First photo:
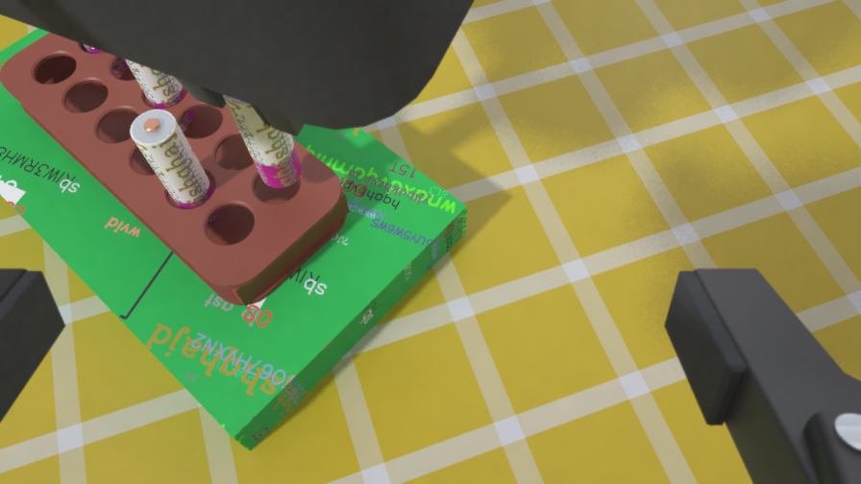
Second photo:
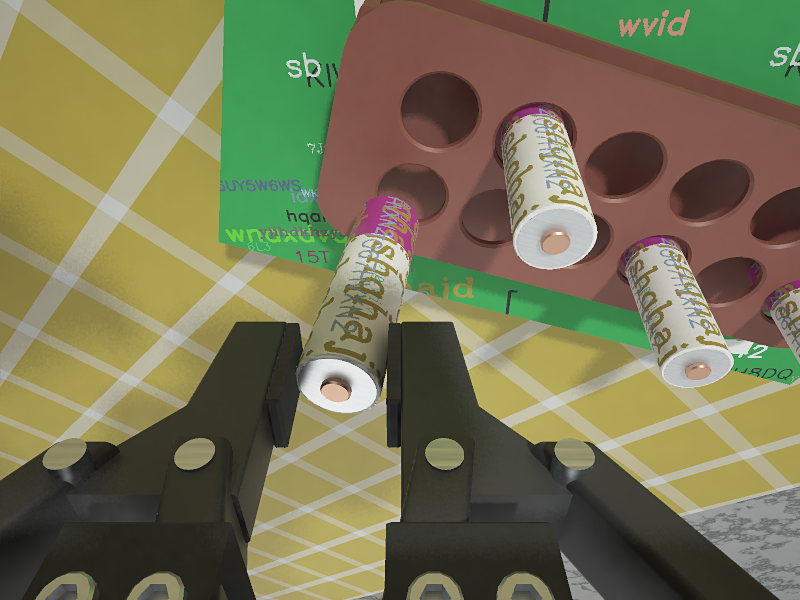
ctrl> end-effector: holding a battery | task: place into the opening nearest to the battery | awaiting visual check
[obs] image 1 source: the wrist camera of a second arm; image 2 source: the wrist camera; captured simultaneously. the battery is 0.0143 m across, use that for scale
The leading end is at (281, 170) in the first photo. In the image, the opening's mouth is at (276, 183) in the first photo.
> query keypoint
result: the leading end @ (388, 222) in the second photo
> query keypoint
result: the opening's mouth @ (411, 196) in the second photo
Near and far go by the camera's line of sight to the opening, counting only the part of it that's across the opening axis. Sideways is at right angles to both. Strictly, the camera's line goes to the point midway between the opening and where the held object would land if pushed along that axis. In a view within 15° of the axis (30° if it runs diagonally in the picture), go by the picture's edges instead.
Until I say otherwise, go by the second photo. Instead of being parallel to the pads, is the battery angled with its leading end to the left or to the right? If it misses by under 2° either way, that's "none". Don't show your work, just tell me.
right

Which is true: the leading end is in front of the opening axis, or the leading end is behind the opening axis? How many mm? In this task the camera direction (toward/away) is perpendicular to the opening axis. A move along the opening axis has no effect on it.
0.5 mm behind

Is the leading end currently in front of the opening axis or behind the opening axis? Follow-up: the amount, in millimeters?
0.5 mm behind

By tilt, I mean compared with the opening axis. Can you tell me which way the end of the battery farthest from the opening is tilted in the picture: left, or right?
Left

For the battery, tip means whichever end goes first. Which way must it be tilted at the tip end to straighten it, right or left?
left

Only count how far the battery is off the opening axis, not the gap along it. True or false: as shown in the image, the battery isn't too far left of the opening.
False

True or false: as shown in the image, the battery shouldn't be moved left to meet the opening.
True

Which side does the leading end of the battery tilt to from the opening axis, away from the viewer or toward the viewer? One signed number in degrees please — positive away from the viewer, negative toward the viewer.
+4

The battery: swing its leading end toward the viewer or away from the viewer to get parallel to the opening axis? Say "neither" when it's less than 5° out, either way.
neither

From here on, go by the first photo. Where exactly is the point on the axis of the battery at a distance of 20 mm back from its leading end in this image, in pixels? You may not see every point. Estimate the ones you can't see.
(268, 139)

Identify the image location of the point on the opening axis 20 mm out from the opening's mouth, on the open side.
(263, 150)

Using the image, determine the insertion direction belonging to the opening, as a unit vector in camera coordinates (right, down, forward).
[0.01, 0.48, 0.88]

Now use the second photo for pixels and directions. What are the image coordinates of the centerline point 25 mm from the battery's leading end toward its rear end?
(367, 289)

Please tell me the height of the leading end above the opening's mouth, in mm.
11.0

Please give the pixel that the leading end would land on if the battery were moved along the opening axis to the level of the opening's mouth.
(392, 195)

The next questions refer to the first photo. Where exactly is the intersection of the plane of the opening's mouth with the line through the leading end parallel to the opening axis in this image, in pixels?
(287, 187)

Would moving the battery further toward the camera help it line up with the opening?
No

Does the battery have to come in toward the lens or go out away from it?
out
